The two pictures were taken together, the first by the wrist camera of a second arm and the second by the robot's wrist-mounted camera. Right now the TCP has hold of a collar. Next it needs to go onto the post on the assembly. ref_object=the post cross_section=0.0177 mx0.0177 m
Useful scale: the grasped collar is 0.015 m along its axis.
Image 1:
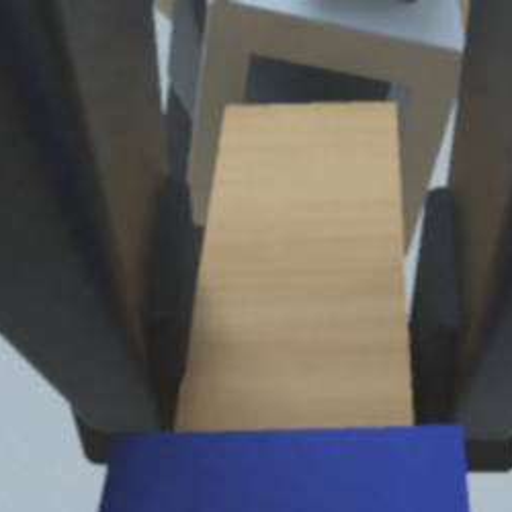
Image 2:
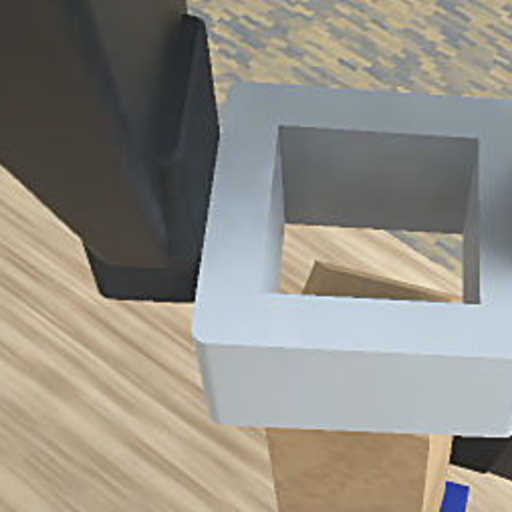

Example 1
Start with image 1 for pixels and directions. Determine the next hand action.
Twist the collar 14° clockwise, as seen from its rear end. Then guide it straight on.
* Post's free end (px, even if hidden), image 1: (316, 169)
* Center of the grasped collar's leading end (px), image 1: (317, 143)
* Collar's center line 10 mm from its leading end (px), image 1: (318, 98)
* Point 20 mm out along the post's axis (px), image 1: (320, 83)
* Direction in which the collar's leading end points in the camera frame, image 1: [0.04, 0.75, -0.66]
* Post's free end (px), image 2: (370, 335)
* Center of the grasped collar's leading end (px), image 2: (370, 303)
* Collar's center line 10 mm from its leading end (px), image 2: (373, 243)
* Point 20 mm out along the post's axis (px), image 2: (371, 211)
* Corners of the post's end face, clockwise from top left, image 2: (326, 267), (451, 298), (416, 408), (284, 373)
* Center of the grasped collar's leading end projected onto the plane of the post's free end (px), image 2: (370, 335)
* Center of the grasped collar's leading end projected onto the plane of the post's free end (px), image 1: (316, 169)
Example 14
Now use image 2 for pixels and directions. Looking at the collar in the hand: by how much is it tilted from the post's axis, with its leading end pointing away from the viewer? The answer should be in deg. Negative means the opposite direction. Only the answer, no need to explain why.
2
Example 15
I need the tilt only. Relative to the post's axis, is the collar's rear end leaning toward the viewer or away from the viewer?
Toward
